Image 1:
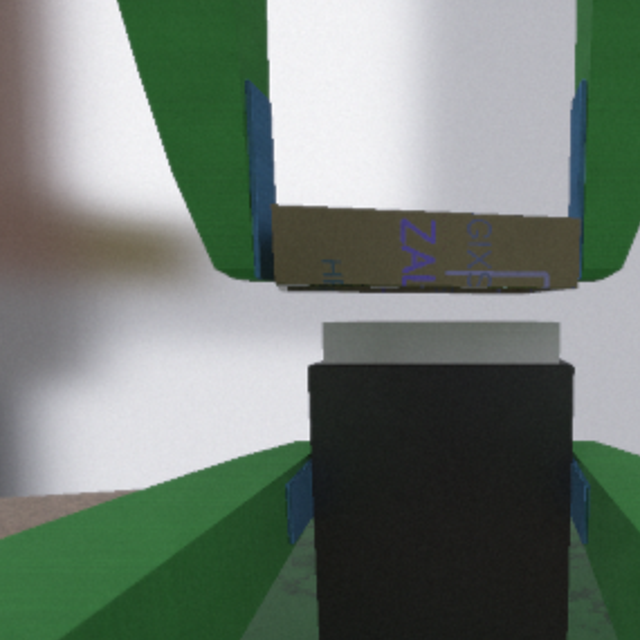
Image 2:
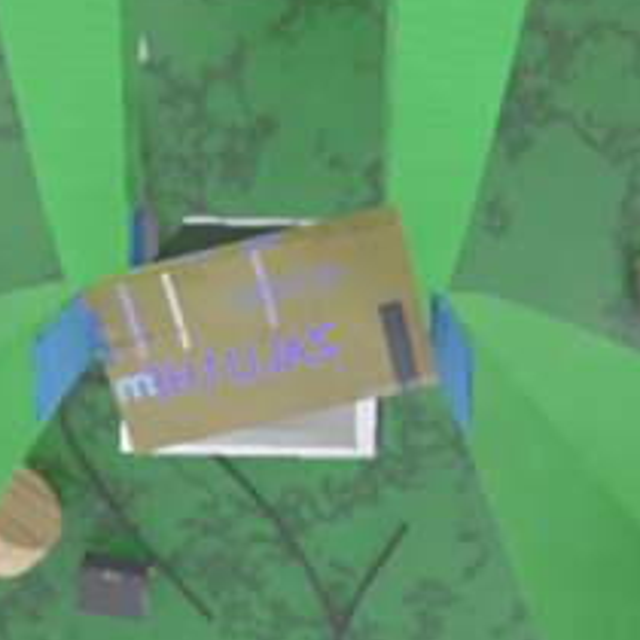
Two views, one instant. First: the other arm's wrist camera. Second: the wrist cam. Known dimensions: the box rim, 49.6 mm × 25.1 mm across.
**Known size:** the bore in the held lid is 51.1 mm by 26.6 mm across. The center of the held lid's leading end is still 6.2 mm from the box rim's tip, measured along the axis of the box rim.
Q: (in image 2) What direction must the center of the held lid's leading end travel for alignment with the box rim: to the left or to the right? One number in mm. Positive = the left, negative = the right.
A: 0.9

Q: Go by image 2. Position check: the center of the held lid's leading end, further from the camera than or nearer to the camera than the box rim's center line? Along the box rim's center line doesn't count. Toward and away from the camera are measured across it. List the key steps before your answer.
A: Image 2: leading end at (266, 318), box rim at (247, 394)
Image 1: leading end at (420, 290), box rim at (443, 321)
Let g be the gap along the axis, d the offset away from image 2's camera, and s the offset to the right in image 2
s ≈ 0.9 mm
In image 2 it looks -14.1 mm out along the axis: 0.37 g + 0.93 d - 0.01 s = -14.1
In image 1 it looks 6.1 mm out along the axis: 1.0 g + 0.01 d = 6.1
Solving: g = 6.3 mm, d = -17.6 mm
Answer: Nearer

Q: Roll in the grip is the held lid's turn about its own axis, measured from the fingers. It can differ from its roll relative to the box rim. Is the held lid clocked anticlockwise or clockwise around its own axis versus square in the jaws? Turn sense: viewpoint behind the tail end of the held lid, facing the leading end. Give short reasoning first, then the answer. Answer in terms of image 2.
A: Across its leading end, its midline runs from (124, 353) to (411, 282)
Square in the fingers, that would run from (117, 315) to (414, 321)
So it's rolled about 16° anticlockwise
Answer: Anticlockwise

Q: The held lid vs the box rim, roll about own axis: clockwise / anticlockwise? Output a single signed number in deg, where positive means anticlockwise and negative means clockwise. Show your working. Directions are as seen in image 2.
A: Across its leading end, its midline runs from (124, 353) to (411, 282)
Matched to the box rim, that would run from (117, 315) to (414, 321)
So it's rolled about 16° anticlockwise
Answer: 16

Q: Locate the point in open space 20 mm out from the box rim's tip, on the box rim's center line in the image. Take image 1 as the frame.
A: (443, 231)

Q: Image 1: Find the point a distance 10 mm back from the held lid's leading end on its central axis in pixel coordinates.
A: (420, 238)

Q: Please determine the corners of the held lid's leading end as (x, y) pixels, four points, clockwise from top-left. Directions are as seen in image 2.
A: (99, 277), (392, 202), (429, 358), (147, 426)

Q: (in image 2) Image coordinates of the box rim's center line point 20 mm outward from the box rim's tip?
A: (239, 436)

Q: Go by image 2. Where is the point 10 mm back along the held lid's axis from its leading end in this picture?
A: (263, 334)

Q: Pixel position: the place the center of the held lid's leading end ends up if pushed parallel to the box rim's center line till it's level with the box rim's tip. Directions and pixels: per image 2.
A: (267, 308)

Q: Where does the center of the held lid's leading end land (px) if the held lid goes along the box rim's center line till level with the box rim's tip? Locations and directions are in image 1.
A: (421, 322)
